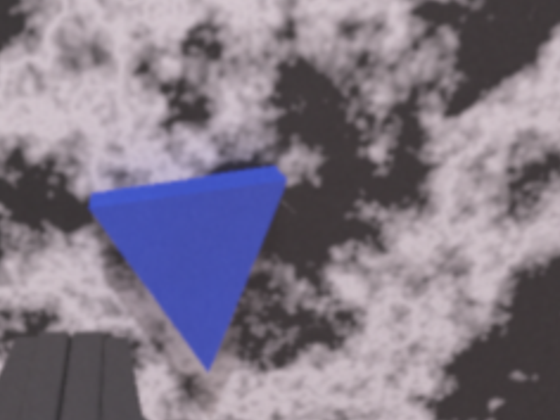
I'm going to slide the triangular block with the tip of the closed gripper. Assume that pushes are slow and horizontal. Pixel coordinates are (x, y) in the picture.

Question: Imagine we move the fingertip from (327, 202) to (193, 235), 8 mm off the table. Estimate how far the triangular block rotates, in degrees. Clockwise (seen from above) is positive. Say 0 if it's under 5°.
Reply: -24
